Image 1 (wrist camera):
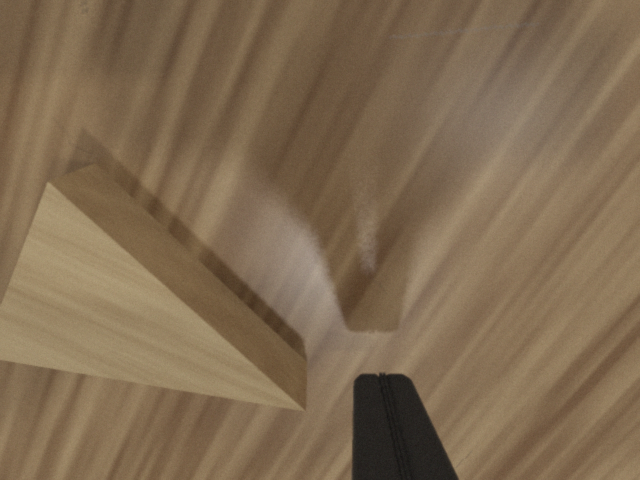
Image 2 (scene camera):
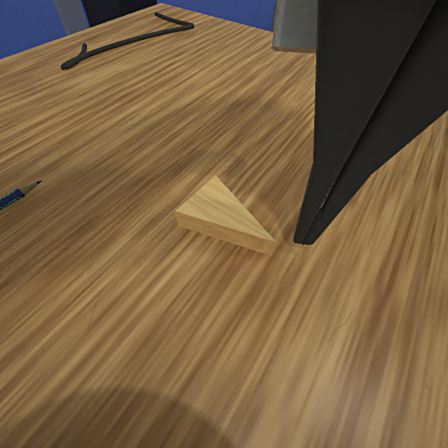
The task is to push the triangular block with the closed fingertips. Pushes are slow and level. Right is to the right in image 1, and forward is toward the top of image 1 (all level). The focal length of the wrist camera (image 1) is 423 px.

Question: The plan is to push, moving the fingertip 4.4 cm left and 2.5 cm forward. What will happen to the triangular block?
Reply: It slides along with almost no turn.
